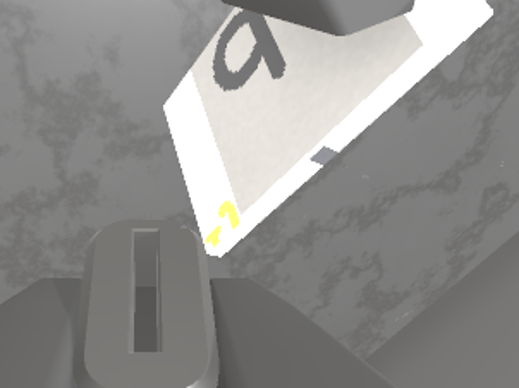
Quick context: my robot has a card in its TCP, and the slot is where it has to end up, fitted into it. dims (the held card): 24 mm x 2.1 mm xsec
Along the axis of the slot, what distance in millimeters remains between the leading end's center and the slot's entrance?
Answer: 16.8 mm
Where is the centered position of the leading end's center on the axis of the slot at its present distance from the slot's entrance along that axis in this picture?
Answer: (145, 183)
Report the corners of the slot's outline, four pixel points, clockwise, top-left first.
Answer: (133, 229), (157, 229), (159, 351), (130, 351)
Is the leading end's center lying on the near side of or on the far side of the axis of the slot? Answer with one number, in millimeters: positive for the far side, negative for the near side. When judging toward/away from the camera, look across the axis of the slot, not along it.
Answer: 1.7
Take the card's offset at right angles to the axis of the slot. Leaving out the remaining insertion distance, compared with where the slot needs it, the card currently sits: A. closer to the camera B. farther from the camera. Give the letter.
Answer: B
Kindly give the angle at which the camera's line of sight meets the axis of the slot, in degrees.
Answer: 47°
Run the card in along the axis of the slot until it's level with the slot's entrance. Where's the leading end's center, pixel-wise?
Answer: (182, 277)
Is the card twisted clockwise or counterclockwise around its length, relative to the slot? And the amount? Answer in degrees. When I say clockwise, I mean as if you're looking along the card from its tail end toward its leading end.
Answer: counterclockwise, 16°
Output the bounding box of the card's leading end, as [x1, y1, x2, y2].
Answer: [162, 107, 219, 257]
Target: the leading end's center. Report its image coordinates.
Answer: (189, 177)
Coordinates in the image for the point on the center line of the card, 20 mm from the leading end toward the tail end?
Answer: (308, 41)
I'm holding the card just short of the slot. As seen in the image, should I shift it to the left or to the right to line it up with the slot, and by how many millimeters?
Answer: To the left, 5.4 mm
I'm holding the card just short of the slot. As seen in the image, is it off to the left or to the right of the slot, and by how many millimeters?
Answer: To the right, 5.4 mm
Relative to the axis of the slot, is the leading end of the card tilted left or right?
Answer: left
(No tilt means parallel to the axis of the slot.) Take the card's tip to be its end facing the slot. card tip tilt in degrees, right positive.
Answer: -32
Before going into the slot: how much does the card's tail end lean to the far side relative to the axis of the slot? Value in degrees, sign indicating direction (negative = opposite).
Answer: -8
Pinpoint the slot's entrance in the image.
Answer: (145, 283)
